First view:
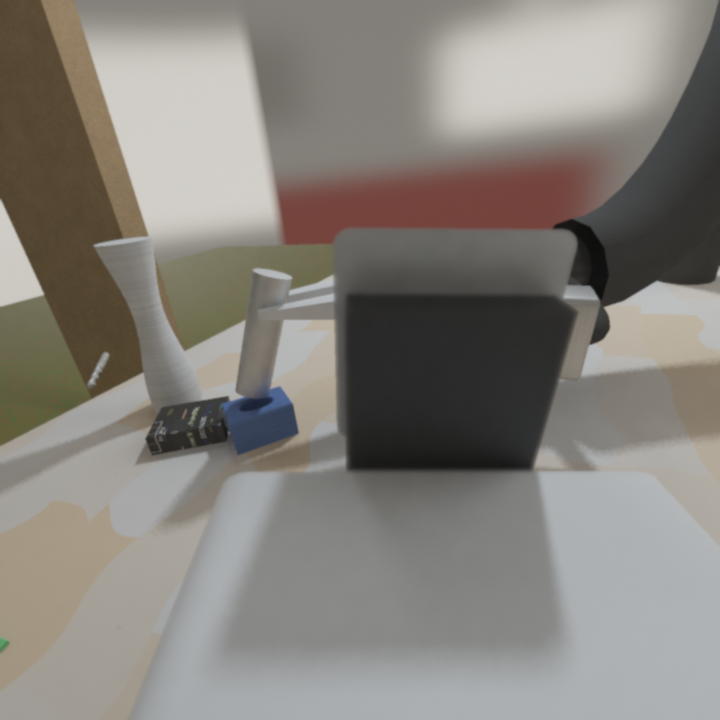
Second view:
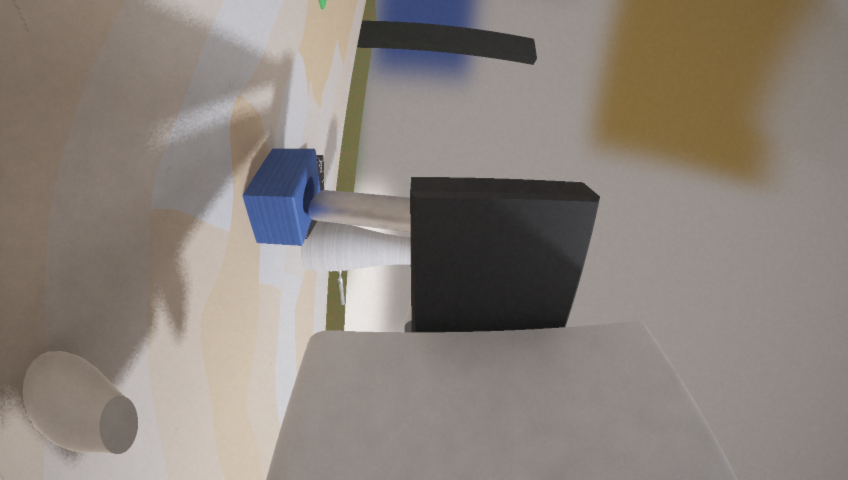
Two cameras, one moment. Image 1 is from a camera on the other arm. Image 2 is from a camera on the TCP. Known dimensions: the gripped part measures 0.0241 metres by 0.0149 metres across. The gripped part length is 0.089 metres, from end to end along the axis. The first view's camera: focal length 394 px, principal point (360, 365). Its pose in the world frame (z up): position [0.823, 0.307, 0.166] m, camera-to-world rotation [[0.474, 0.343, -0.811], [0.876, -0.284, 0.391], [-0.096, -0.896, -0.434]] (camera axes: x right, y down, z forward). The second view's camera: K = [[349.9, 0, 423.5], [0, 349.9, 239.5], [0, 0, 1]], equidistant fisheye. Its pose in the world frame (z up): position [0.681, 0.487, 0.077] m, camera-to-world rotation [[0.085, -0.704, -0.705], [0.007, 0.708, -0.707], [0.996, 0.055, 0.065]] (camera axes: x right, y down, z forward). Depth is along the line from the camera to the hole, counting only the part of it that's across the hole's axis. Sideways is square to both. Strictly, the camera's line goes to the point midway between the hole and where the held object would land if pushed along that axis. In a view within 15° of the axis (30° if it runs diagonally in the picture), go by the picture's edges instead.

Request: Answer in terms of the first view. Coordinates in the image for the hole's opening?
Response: (256, 403)
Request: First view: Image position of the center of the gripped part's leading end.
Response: (252, 392)
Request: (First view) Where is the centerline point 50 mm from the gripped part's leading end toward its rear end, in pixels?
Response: (263, 330)
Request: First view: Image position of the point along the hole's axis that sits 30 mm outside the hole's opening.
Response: (246, 366)
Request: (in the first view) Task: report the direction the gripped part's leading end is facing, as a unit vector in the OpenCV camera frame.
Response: [-0.26, 0.86, 0.44]
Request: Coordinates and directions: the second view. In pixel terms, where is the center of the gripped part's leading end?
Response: (321, 204)
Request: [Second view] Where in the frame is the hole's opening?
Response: (309, 193)
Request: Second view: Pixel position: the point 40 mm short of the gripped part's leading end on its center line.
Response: (388, 212)
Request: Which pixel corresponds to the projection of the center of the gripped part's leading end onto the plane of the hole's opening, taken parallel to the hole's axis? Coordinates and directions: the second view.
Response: (310, 204)
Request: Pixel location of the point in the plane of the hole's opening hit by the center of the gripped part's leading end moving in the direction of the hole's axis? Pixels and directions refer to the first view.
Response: (254, 399)
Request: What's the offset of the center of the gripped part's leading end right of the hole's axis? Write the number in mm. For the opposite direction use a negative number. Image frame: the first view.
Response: -0.5
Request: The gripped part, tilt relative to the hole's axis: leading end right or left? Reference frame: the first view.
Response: Left
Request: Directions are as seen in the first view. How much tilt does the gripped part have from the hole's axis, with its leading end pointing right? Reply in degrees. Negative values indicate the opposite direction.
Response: -19
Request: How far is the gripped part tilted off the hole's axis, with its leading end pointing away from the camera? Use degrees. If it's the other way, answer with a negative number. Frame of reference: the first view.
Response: 9
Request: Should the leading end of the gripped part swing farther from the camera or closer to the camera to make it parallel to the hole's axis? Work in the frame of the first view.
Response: Closer
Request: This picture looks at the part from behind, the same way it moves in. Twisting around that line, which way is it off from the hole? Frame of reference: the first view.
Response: Clockwise.
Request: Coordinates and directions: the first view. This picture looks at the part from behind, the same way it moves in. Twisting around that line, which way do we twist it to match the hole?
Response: Counterclockwise.
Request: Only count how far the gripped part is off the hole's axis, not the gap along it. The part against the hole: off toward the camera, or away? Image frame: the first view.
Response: away
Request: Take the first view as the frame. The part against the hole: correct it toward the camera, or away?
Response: toward the camera
